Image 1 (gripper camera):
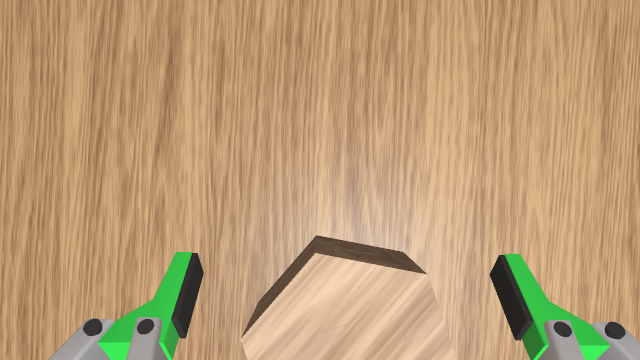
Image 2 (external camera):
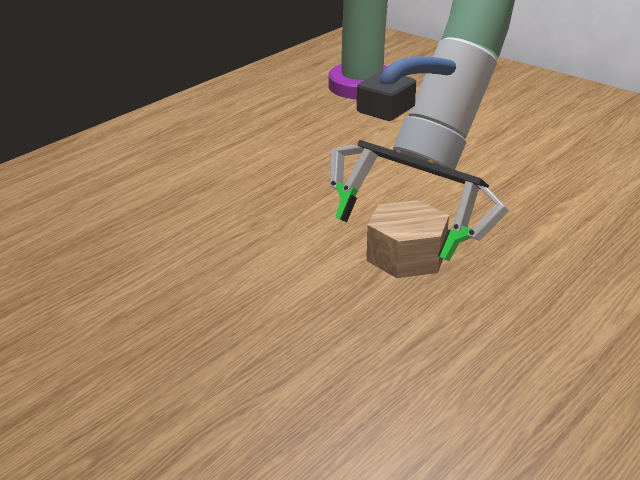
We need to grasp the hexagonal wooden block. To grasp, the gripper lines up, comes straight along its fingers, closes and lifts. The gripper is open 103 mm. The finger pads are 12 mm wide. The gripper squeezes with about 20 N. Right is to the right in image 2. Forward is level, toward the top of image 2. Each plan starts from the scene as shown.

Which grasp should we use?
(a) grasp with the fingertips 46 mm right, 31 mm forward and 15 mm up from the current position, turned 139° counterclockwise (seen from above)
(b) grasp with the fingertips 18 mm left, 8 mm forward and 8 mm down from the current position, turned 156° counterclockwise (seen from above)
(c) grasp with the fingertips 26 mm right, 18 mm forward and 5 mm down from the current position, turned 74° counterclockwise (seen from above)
(c)

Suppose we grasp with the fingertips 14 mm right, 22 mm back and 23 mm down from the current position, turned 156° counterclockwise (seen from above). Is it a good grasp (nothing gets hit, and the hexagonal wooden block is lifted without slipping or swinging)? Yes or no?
No

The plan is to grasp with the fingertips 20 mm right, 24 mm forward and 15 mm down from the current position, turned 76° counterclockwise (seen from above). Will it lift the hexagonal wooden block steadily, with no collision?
Yes
